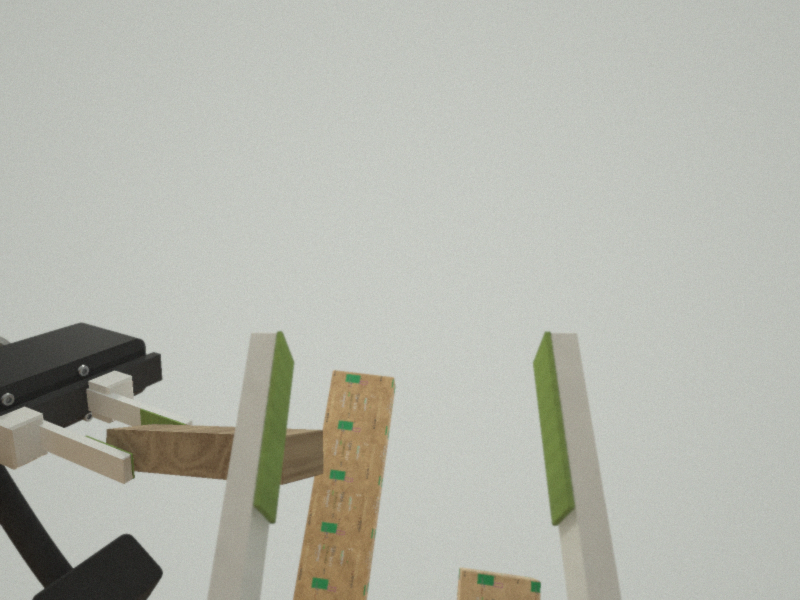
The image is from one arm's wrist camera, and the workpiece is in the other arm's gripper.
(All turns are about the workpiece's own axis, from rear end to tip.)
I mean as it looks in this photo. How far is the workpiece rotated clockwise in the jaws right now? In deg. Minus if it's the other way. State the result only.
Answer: +19
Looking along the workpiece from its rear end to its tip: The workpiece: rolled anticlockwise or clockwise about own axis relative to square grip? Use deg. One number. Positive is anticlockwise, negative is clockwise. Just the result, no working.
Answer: +19
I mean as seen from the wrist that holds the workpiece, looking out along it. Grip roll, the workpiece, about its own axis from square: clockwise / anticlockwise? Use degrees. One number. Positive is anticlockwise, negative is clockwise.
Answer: +19
